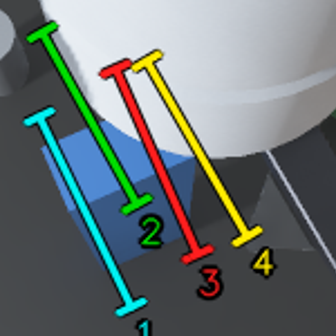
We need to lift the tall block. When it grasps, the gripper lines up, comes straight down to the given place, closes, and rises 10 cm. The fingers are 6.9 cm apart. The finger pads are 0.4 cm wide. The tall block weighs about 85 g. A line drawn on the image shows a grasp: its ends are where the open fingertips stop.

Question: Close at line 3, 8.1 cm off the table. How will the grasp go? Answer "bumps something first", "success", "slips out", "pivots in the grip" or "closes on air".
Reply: success
